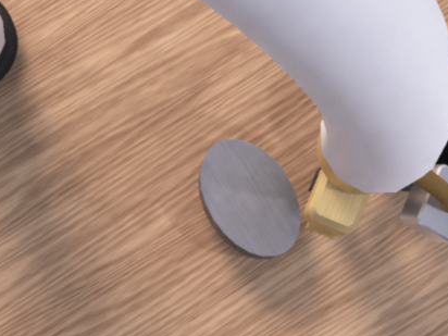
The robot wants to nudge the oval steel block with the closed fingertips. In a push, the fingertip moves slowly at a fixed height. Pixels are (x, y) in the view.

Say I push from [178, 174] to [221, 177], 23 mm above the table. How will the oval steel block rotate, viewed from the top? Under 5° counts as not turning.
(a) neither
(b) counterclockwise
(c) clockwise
c

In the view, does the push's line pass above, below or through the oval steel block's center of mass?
Above it

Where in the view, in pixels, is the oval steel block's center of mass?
[248, 200]

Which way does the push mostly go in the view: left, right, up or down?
right
